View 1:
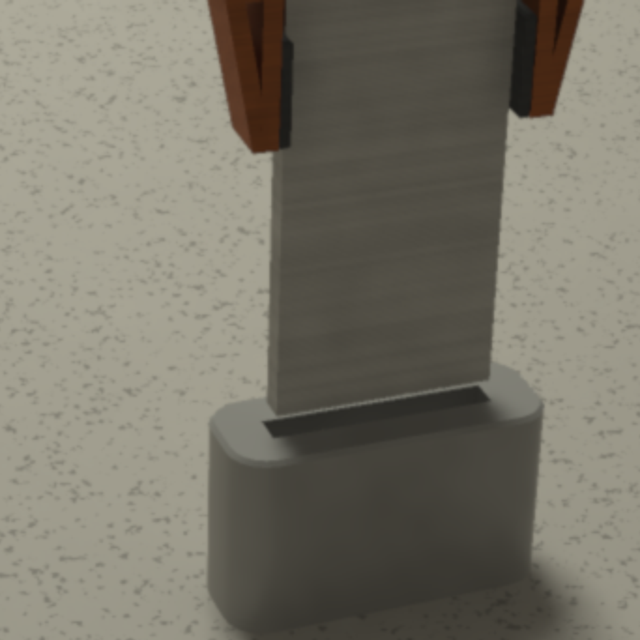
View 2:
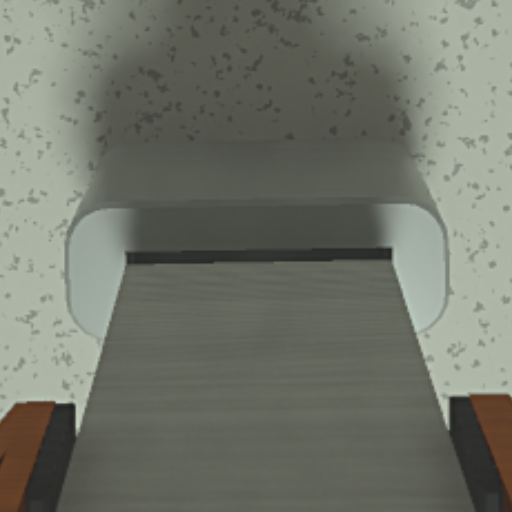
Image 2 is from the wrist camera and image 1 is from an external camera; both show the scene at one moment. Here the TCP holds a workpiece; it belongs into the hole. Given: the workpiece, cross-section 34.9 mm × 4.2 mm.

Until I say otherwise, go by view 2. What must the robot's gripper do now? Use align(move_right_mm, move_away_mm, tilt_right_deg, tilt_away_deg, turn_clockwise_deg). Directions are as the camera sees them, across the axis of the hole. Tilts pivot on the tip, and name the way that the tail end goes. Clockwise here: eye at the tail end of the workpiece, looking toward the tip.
align(0.1, 0.1, 0, 1, 0)
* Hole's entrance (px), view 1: (378, 411)
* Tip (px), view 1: (379, 392)
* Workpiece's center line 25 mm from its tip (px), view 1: (386, 248)
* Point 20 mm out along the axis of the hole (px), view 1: (383, 297)
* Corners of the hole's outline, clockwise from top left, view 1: (261, 421), (478, 384), (491, 401), (273, 438)
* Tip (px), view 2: (258, 277)
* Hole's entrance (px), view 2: (259, 268)
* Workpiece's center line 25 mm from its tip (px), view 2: (260, 358)
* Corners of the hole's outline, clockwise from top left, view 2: (125, 251), (392, 247), (393, 285), (126, 290)
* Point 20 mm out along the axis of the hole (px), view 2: (259, 330)
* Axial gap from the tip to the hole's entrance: 3.4 mm
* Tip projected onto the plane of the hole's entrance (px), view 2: (258, 268)
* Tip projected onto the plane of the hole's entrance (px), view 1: (378, 411)
